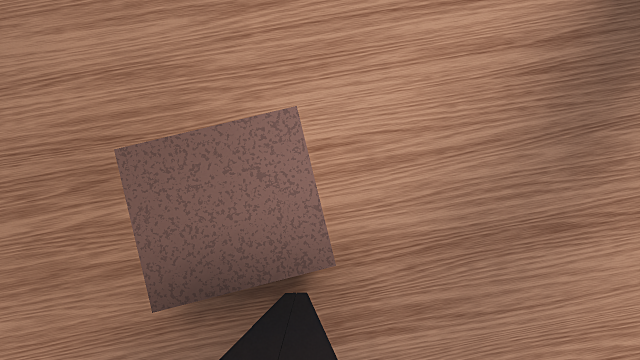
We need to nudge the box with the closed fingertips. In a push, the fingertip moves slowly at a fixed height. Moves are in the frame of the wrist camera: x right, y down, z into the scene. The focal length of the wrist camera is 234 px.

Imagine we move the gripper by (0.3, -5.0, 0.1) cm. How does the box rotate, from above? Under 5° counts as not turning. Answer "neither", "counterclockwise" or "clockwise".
counterclockwise

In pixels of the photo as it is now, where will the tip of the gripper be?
(301, 205)

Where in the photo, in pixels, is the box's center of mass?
(244, 202)
